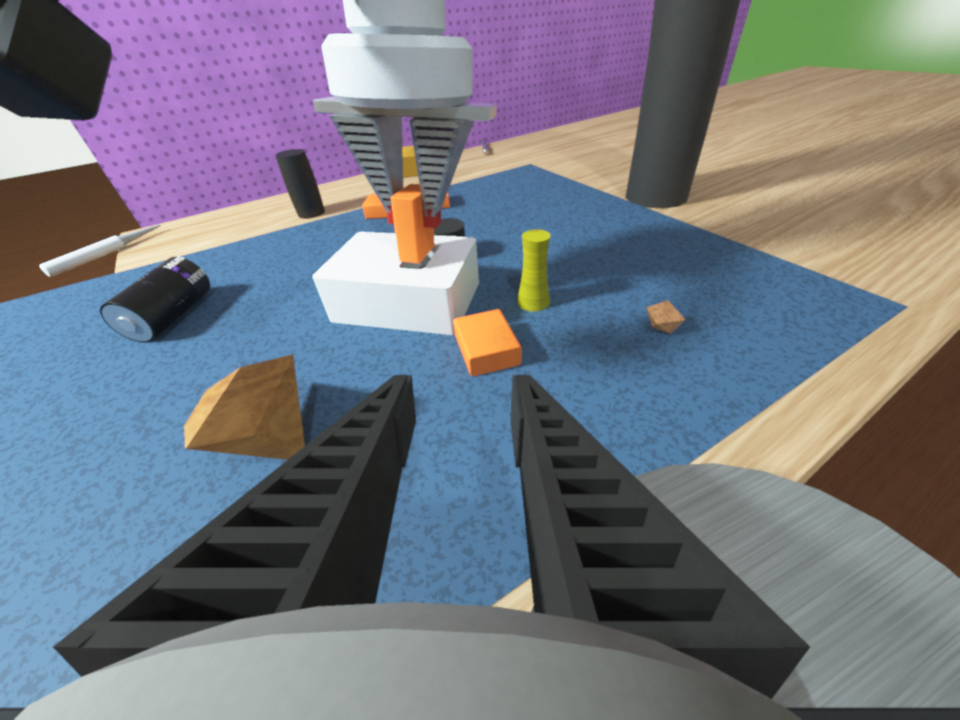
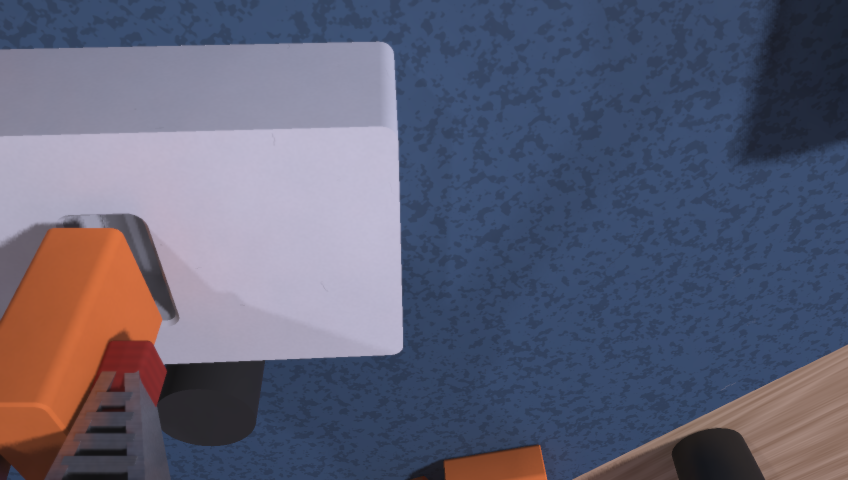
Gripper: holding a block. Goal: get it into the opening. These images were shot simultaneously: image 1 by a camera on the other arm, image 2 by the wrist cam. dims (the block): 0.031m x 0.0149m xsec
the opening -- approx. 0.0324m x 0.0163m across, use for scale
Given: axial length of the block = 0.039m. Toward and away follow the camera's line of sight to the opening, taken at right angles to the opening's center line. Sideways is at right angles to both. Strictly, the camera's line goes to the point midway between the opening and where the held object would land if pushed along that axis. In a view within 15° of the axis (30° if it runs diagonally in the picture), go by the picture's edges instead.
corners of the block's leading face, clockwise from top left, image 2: (48, 228), (119, 228), (162, 320), (101, 320)
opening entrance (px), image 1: (419, 256)
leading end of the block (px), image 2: (109, 277)
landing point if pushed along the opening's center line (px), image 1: (418, 258)

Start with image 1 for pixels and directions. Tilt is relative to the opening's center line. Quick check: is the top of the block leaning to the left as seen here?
No.

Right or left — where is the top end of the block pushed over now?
It is pushed over to the right.

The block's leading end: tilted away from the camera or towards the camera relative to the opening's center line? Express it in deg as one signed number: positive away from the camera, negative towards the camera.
-3

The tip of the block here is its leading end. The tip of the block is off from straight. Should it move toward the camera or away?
away
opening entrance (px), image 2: (121, 275)
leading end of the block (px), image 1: (417, 253)
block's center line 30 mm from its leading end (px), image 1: (413, 206)
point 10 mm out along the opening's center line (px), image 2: (108, 309)
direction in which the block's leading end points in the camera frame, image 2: [0.00, -0.73, 0.69]
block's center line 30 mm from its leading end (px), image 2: (57, 405)
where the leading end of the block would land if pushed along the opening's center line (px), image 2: (114, 264)
